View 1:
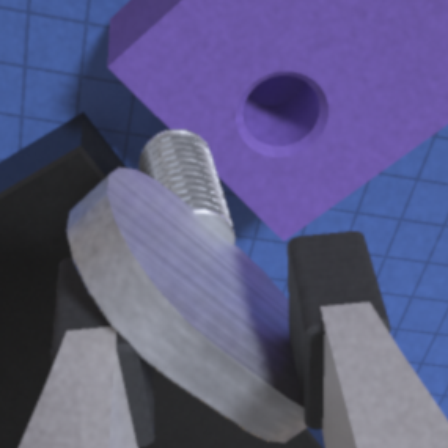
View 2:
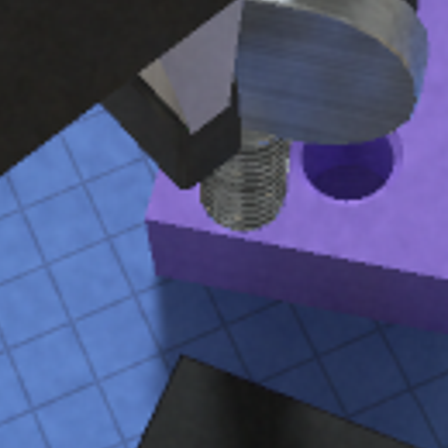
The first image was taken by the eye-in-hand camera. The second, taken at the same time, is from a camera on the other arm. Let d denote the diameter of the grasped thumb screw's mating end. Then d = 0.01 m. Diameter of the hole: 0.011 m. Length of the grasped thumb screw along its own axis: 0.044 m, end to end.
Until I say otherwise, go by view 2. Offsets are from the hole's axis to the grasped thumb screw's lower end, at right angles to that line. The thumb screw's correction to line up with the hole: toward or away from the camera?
Away
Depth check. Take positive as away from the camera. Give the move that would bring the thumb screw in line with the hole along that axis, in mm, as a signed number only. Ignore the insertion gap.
+9.3
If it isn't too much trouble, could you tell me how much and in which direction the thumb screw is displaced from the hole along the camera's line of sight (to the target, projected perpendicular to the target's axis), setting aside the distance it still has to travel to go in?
9.3 mm toward the camera
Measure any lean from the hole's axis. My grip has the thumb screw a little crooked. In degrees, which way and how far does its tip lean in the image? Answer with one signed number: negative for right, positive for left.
4°
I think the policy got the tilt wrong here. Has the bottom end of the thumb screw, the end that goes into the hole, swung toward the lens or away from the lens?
toward
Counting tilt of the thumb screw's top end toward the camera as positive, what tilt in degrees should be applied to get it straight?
3°
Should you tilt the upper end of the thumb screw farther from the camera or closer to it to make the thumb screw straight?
closer
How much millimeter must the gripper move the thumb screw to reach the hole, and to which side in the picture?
12.4 mm to the right
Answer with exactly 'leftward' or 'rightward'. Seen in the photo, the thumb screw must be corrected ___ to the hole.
rightward
